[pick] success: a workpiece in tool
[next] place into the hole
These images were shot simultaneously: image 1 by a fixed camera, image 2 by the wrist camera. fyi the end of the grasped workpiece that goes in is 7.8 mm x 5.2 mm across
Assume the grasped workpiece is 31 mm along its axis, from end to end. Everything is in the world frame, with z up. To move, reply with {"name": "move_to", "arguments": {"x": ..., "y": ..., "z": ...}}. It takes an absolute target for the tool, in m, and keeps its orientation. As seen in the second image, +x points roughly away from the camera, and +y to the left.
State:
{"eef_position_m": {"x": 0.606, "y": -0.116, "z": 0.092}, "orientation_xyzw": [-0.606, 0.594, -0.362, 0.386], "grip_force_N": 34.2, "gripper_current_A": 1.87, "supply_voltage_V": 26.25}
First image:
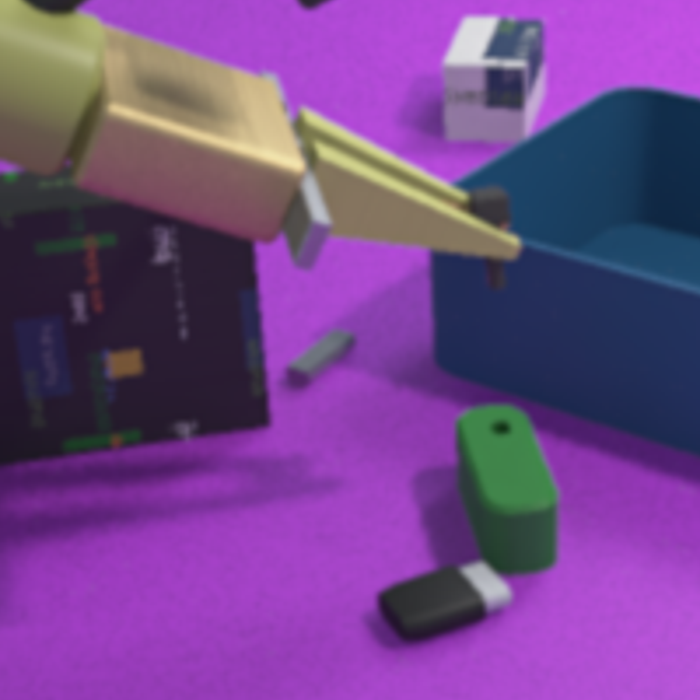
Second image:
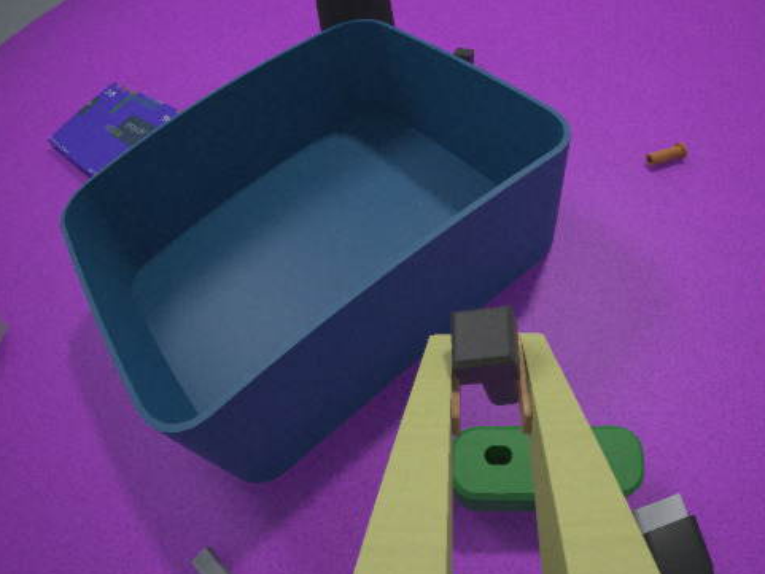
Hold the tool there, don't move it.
{"name": "move_to", "arguments": {"x": 0.606, "y": -0.116, "z": 0.092}}

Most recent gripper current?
1.87 A
